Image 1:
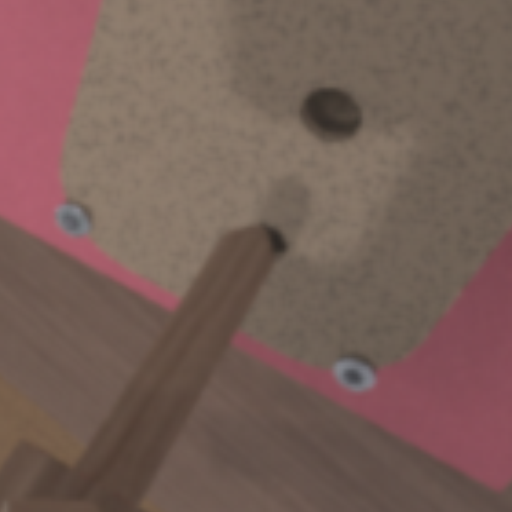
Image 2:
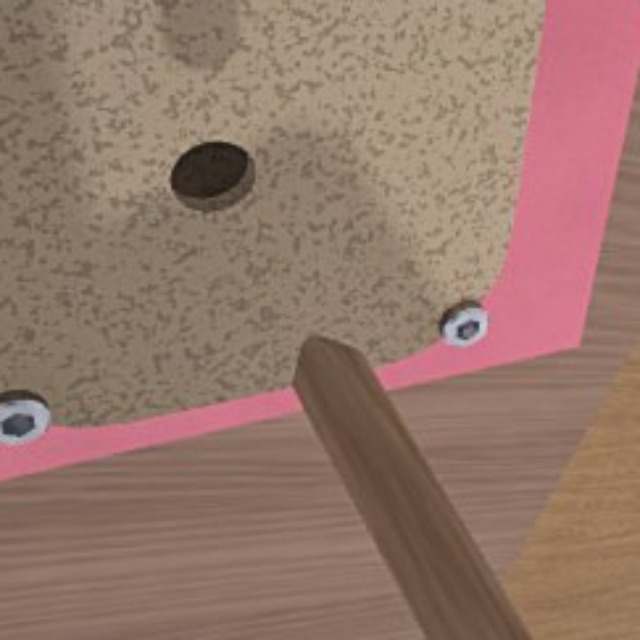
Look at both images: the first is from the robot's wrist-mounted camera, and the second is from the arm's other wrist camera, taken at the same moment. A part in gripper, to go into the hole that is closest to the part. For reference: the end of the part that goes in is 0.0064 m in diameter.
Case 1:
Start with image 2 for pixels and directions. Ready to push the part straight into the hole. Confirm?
Yes. It's lined up and straight, so push it straight in.
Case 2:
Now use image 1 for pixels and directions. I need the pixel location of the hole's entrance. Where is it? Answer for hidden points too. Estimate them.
(330, 115)
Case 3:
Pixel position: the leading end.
(257, 233)
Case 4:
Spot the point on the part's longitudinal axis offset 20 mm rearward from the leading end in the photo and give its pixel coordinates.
(187, 350)
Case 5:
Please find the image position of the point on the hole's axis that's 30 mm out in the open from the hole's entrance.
(249, 250)
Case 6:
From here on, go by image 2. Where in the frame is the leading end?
(314, 345)
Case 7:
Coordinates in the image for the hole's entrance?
(213, 177)
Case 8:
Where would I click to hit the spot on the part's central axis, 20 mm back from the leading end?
(408, 513)
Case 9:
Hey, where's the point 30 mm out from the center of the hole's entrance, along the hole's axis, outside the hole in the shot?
(327, 379)
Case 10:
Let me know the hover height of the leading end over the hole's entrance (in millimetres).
26.3 mm
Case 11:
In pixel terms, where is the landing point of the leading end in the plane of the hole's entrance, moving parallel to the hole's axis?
(215, 171)
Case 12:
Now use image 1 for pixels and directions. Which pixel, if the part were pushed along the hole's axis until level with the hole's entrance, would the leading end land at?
(327, 118)
